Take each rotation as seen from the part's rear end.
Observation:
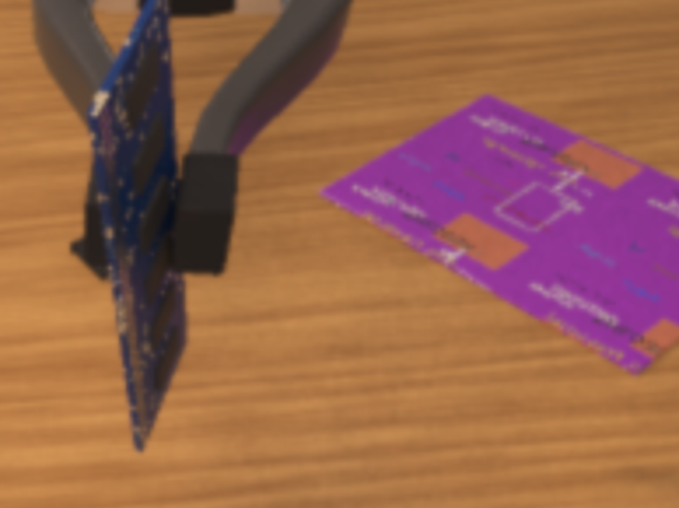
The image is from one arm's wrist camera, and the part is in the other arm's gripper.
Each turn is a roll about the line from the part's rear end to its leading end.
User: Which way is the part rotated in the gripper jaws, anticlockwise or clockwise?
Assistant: Clockwise
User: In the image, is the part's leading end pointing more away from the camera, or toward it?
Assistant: Toward
